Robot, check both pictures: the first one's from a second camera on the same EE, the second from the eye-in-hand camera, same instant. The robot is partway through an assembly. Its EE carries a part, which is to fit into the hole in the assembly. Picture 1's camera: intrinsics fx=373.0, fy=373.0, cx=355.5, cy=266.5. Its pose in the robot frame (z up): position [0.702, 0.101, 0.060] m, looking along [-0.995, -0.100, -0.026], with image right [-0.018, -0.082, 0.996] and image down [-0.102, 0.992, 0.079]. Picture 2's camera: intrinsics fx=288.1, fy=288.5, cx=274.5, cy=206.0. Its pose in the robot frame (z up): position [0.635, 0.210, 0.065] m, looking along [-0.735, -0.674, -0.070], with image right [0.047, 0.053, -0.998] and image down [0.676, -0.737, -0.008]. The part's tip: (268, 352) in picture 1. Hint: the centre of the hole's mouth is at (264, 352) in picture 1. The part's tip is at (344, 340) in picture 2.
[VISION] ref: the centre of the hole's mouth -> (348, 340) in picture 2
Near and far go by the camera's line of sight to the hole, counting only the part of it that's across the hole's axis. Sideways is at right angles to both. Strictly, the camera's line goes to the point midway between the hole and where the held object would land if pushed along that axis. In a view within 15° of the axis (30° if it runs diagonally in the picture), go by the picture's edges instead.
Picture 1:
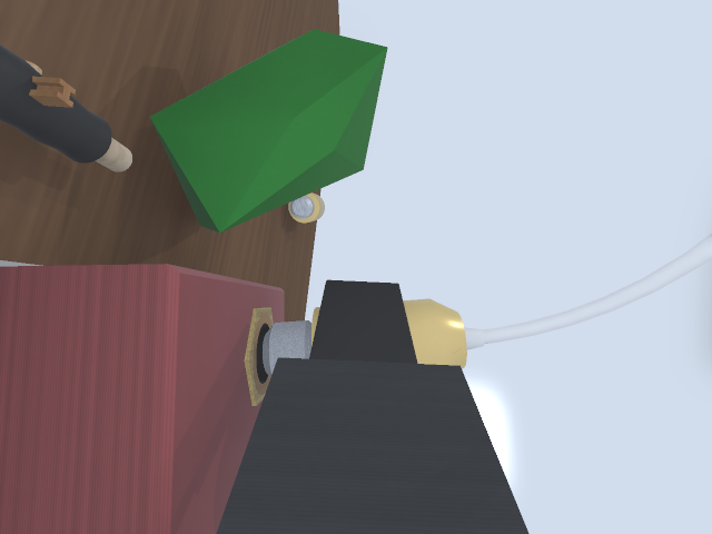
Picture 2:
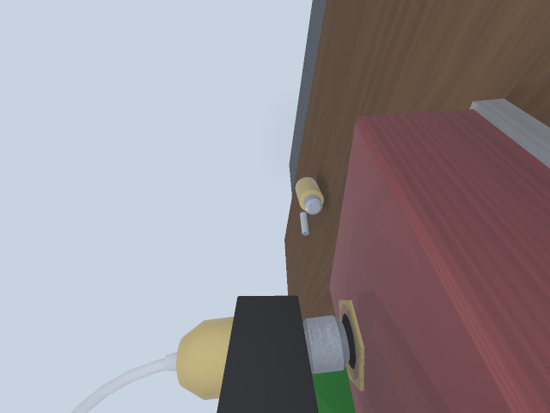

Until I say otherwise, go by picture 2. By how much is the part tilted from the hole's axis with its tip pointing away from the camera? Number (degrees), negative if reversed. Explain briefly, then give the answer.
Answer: If it were straight, the part would be seen about 79° from end-on
It's seen about 81° from end-on
Its tail end leans 81 - 79 = 2° farther from the camera, so its tip points closer to the camera
So: -2
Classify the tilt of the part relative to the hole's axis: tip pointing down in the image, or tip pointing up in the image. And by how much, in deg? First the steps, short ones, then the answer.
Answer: Tip at (344, 340)
50 mm back along its center line: (192, 359)
If it were straight, that would be at (190, 350)
The difference has a component of 8.9 px down in the image
At about 3.47 px/mm, that's 8.9 / 3.47 = 2.6 mm
Its tail end leans asin(2.6 / 50) = 3° that way, so its tip points up in the image
So: Up, 3 deg
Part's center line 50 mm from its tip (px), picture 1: (450, 339)
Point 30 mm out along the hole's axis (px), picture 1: (372, 351)
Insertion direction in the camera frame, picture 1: [-1.00, 0.01, 0.02]
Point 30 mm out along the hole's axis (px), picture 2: (256, 346)
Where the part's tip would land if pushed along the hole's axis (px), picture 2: (348, 340)
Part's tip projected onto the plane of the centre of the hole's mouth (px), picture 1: (264, 352)
